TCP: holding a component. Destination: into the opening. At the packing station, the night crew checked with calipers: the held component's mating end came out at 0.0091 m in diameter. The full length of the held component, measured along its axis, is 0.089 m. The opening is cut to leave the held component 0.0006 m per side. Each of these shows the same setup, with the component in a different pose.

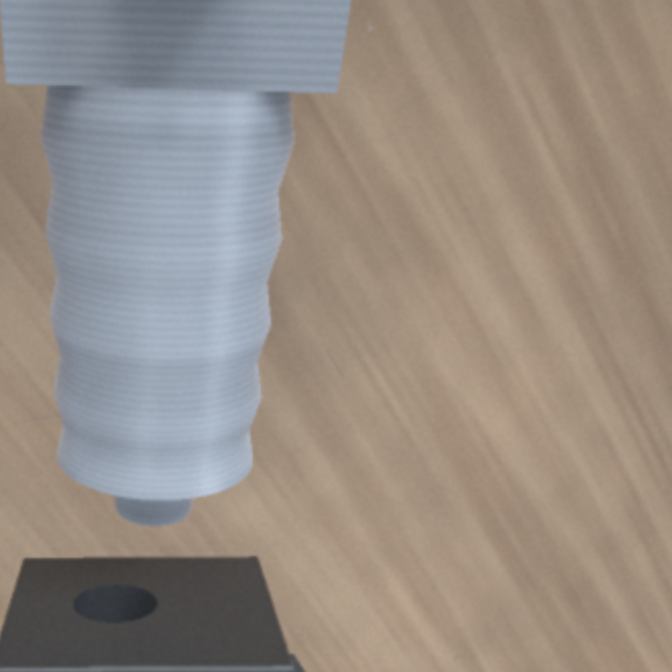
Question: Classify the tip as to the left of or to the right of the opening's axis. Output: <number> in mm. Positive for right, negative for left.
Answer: 4.6
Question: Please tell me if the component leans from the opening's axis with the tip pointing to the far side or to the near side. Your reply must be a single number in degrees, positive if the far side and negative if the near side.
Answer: 8
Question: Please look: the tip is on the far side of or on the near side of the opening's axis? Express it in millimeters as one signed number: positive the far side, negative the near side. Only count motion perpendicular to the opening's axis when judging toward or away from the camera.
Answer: 2.3

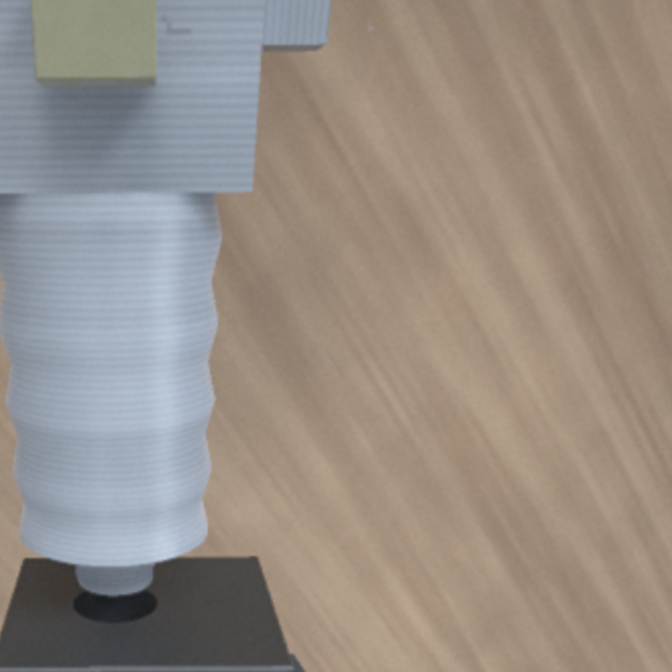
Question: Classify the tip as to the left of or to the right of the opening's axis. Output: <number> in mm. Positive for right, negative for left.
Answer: 0.1
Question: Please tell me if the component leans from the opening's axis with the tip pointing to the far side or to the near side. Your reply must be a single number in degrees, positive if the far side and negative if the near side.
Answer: 0
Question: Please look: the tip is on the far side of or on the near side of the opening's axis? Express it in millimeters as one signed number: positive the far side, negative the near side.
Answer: -0.1

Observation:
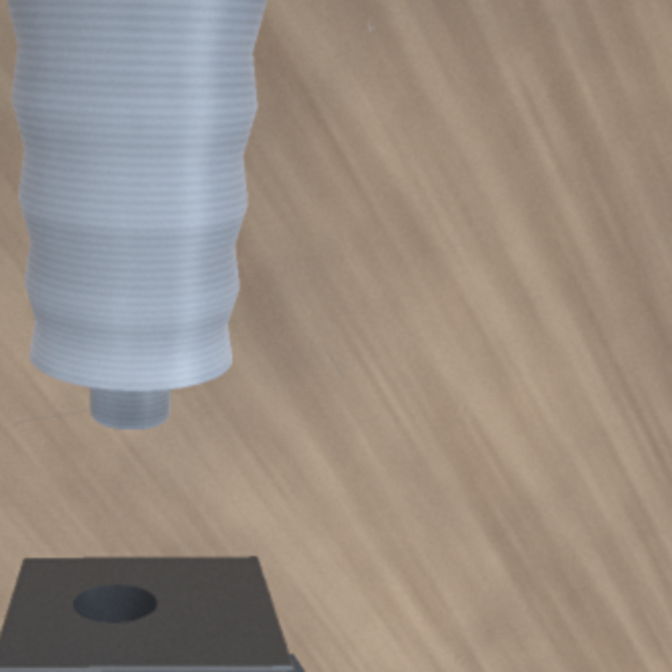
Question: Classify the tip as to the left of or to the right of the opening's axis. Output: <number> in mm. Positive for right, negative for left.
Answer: 2.2
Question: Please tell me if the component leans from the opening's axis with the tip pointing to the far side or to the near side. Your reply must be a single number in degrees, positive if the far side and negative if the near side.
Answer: 8
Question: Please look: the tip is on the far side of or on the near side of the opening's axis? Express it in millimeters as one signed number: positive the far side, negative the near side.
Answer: 5.5

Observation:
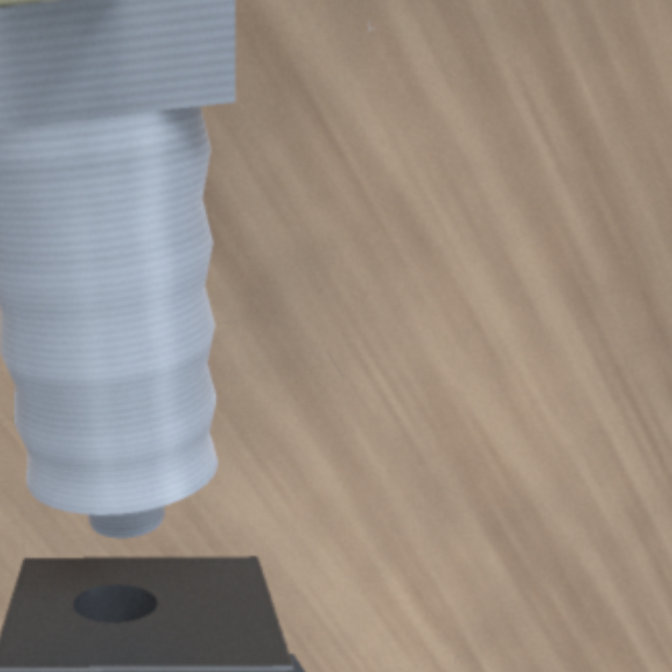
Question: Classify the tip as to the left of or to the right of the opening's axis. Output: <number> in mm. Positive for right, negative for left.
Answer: 1.7
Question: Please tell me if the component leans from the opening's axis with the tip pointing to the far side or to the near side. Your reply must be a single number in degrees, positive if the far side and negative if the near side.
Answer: 7
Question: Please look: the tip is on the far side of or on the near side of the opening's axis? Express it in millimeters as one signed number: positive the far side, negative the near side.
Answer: 3.1

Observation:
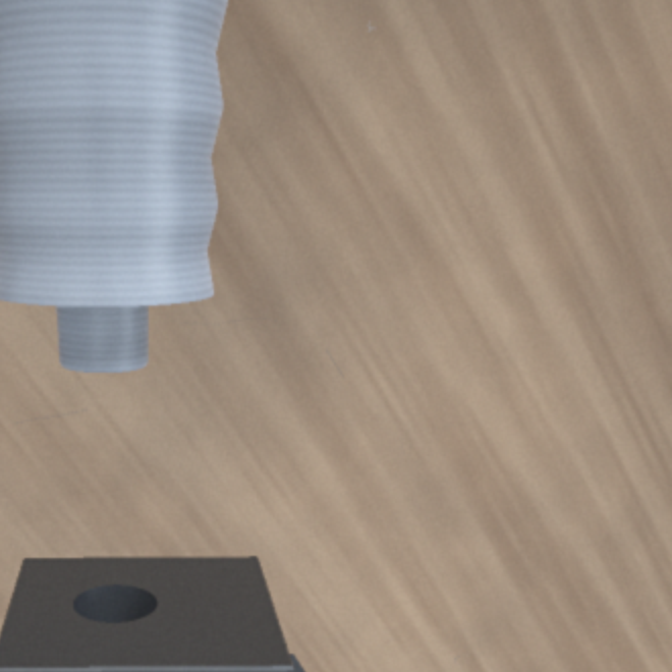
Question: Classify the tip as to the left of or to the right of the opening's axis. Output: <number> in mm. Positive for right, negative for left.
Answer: -0.5
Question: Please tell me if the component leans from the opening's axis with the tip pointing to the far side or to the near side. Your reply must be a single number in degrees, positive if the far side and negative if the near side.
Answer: 0
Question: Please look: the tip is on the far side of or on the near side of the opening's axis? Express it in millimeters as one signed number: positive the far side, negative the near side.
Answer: -0.2

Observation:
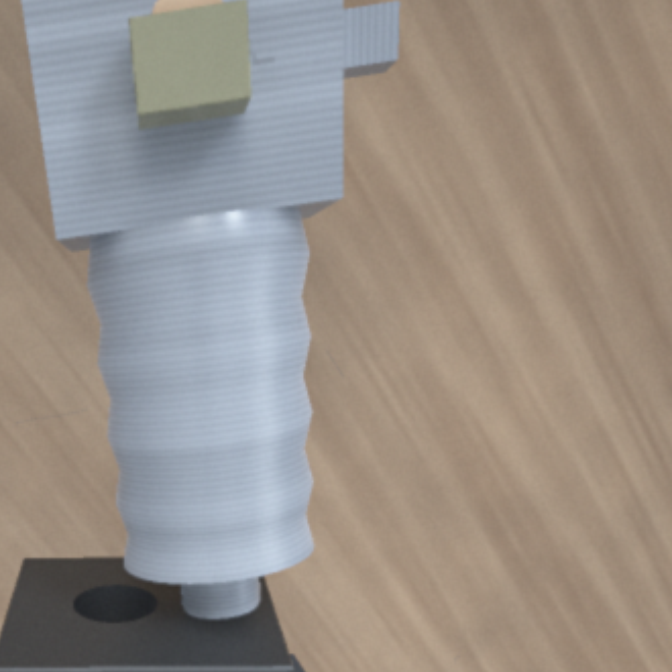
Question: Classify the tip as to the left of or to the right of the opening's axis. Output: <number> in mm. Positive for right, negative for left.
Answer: 12.8
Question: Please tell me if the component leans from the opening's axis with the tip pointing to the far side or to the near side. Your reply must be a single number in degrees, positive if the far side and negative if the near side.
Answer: -7
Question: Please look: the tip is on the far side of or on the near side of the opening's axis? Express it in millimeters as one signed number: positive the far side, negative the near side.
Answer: -2.0

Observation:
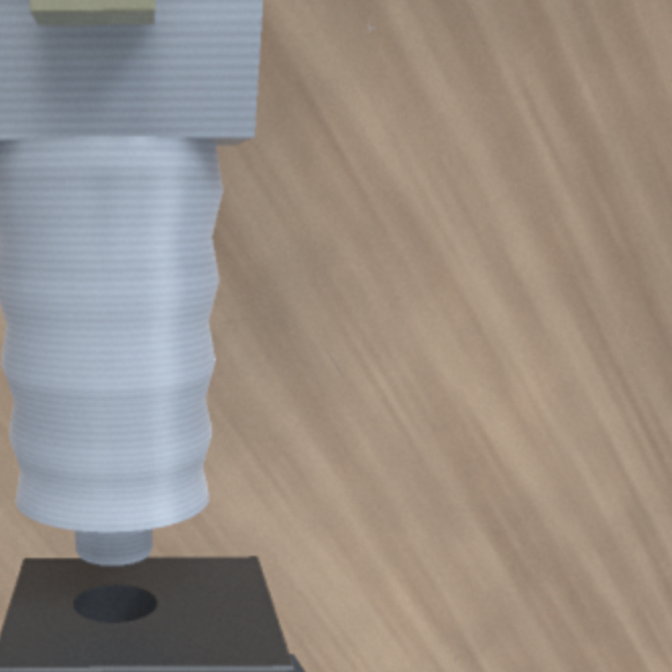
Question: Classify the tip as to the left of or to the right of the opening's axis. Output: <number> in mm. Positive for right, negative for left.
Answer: 0.0
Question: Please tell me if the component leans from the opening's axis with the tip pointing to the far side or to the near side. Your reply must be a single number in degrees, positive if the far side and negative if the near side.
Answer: 0
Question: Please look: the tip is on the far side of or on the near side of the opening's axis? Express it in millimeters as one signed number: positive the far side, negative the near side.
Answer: 0.0

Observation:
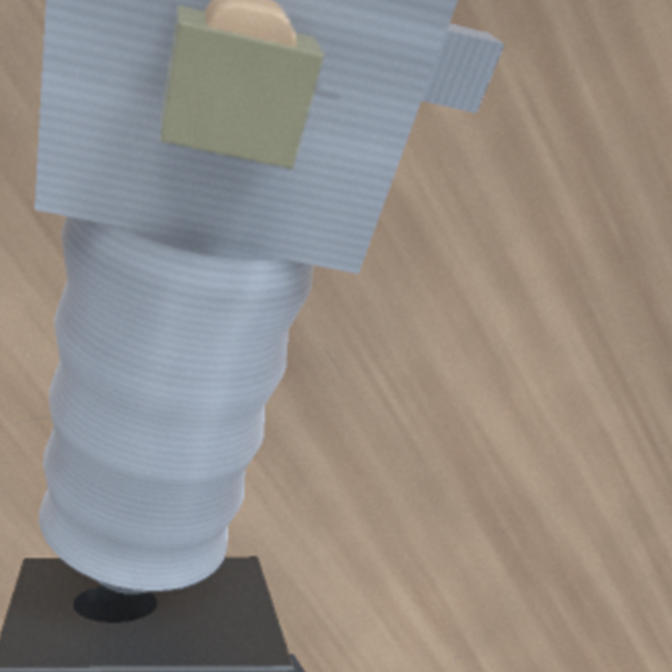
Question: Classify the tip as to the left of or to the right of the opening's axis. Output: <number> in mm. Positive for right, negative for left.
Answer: 1.4
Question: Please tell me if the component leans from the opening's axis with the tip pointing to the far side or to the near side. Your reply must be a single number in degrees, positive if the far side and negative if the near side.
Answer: 16
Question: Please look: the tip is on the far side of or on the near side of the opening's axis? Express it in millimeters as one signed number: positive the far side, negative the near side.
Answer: 0.6
